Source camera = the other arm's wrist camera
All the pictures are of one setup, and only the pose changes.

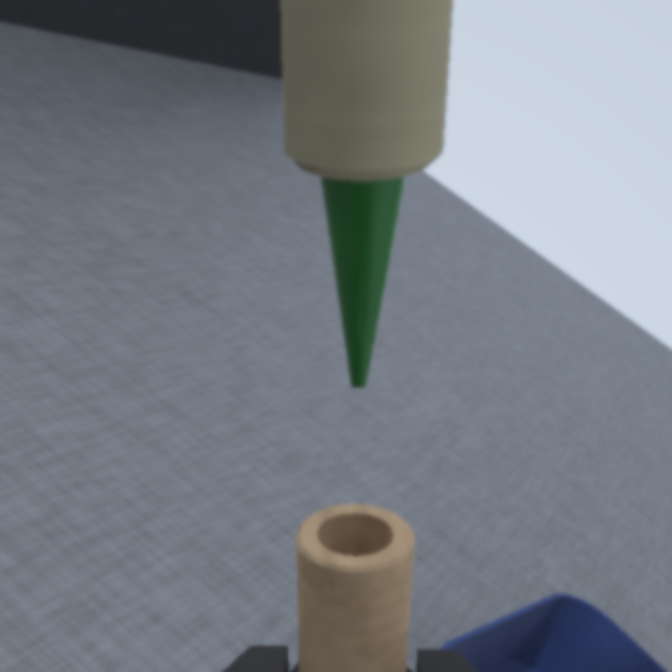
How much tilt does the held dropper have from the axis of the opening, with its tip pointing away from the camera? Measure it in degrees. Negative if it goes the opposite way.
0
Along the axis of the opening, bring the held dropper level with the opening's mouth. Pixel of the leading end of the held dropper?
[355, 533]

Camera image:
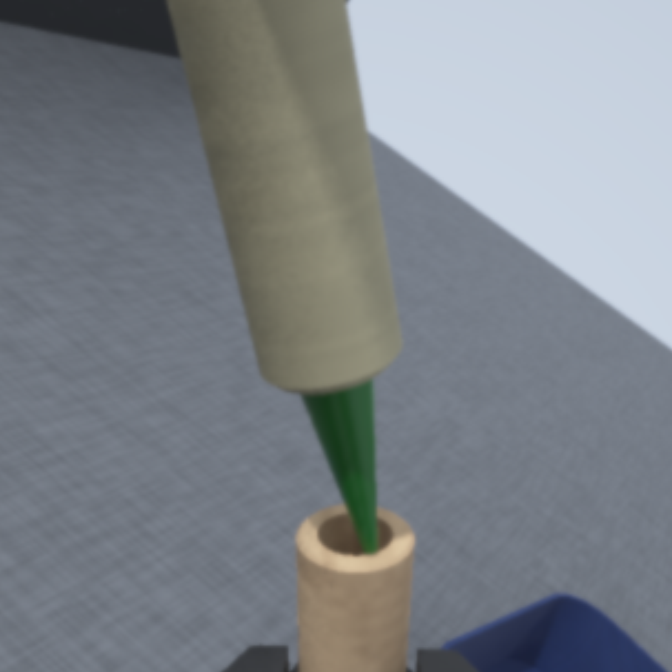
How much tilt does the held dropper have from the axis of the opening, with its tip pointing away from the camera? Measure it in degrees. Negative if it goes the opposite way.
-2
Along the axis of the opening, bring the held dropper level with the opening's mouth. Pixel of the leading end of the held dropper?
[370, 553]
